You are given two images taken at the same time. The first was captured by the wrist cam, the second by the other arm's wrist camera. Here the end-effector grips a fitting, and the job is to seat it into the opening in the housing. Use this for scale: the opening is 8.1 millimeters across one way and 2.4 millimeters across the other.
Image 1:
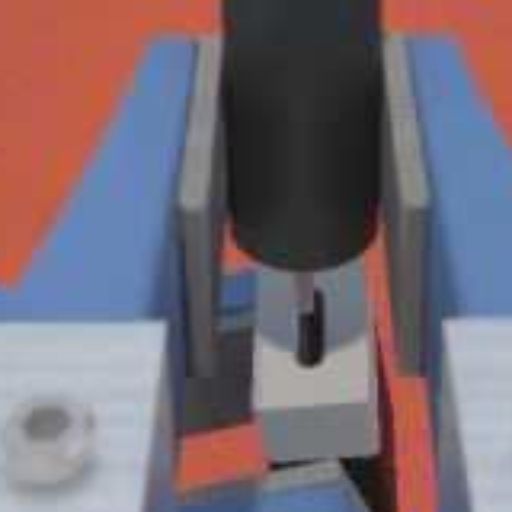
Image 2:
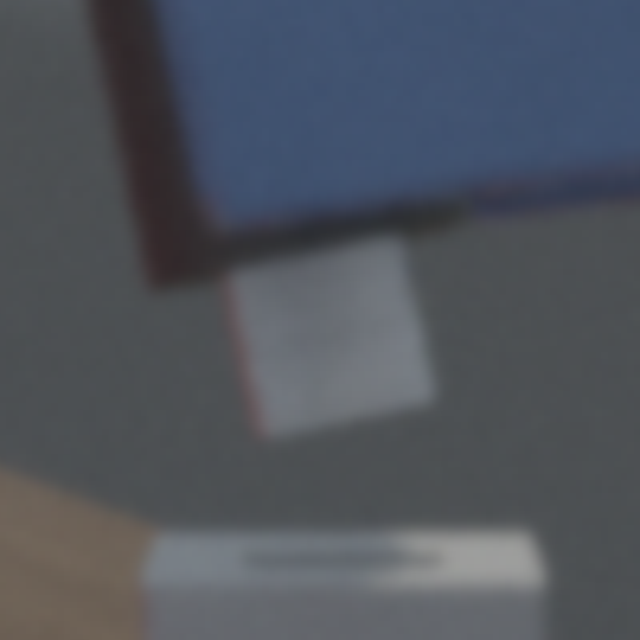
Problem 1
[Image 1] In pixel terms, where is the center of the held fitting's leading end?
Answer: [304, 285]

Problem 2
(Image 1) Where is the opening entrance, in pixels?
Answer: [310, 326]

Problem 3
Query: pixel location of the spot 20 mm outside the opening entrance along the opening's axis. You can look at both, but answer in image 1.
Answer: [274, 168]

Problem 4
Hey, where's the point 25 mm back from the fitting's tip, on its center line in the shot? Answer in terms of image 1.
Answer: [302, 28]

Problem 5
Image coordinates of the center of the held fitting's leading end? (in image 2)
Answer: [346, 418]

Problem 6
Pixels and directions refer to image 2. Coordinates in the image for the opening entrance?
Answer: [342, 558]

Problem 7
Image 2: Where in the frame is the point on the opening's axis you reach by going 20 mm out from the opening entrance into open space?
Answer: [342, 63]

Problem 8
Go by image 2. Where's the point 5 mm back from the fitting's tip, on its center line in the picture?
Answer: [319, 297]

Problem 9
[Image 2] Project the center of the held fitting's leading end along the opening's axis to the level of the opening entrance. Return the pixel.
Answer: [346, 557]

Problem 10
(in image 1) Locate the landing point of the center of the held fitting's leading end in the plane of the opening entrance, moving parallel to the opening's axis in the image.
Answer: [314, 327]

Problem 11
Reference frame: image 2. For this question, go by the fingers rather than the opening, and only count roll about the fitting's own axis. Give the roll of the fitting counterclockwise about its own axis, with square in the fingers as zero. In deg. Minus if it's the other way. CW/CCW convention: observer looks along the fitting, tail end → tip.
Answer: 0

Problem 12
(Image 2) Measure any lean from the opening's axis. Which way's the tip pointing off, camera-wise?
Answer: Toward the camera.

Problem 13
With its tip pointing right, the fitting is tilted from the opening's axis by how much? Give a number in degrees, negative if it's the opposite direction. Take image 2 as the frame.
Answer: 12

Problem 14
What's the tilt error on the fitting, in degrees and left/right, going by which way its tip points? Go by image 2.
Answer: 12° right
